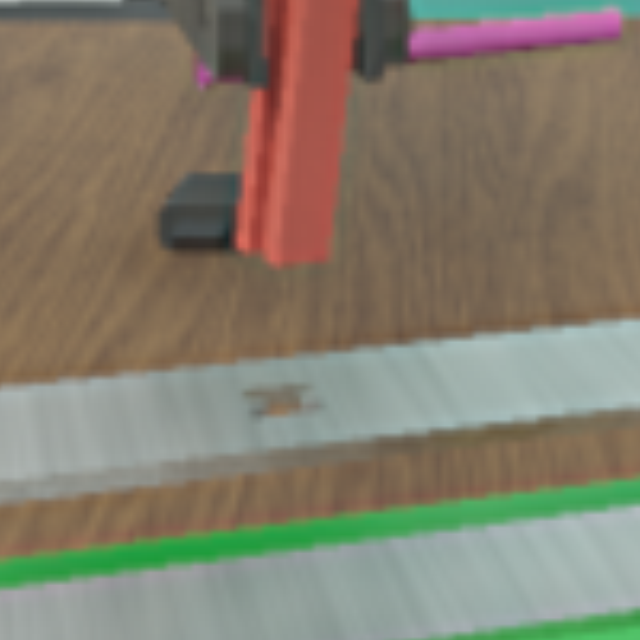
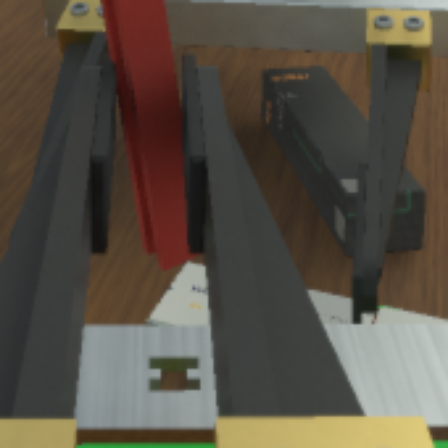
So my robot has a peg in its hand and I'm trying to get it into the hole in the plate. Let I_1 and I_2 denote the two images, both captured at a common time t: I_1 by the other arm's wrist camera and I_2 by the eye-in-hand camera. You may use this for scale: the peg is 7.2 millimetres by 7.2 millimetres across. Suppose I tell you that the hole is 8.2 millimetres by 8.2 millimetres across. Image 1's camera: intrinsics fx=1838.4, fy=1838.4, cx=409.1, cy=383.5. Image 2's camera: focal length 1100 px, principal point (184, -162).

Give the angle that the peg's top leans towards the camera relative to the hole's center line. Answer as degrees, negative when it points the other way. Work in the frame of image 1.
-5

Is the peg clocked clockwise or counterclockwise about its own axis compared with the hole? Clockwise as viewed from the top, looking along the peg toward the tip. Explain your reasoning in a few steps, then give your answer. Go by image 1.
Across its tip, its midline runs from (256, 257) to (308, 253)
Matched to the hole, that would run from (250, 253) to (314, 257)
So it's rolled about 27° counterclockwise
Final answer: Counterclockwise

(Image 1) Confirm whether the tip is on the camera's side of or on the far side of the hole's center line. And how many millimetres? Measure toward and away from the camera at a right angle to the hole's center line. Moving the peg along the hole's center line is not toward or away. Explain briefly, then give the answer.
Image 1: tip at (282, 255), hole at (282, 400)
Image 2: tip at (173, 252), hole at (174, 373)
Let g be the gap along the axis, d the offset away from image 1's camera, and s the offset to the right in image 1
s ≈ 0.8 mm
In image 1 it looks 15.8 mm out along the axis: 0.91 g + 0.41 d = 15.8
In image 2 it looks 17.2 mm out along the axis: 0.81 g - 0.59 d + 0.08 s = 17.2
Solving: g = 18.8 mm, d = -3.2 mm
Final answer: 3.2 mm to the camera's side

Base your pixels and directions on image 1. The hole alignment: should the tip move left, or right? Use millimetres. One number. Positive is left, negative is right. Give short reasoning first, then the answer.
Tip at (282, 255), hole at (282, 400)
Gap along the axis ≈ 18.9 mm
Pushed straight in, it lands at (289, 411)
Its miss has a component of 6.8 px right
Scale that way ≈ 8.75 px/mm
Offset = 6.8 / 8.75 = 0.8 mm
Final answer: 0.8

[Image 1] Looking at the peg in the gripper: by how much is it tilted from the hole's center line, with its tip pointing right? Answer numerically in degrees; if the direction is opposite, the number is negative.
-8

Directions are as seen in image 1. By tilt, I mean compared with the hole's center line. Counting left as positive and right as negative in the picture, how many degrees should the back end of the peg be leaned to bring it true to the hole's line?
8°

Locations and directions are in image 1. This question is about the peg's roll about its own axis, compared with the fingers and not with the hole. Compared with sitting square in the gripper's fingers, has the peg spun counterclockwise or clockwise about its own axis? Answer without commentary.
Counterclockwise
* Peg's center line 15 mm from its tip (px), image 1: (296, 120)
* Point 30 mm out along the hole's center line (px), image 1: (270, 148)
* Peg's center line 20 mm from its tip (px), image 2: (155, 139)
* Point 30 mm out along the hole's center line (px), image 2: (176, 198)
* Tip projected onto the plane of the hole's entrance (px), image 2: (172, 359)
